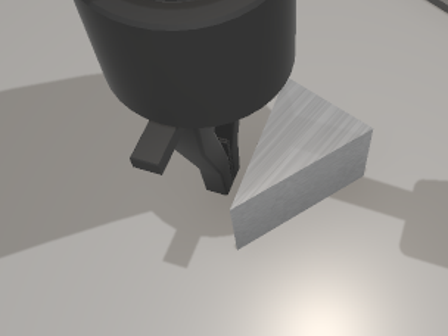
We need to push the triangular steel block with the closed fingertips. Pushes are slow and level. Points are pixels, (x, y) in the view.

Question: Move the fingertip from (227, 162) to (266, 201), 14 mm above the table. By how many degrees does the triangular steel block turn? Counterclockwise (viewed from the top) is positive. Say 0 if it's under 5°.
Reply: 23
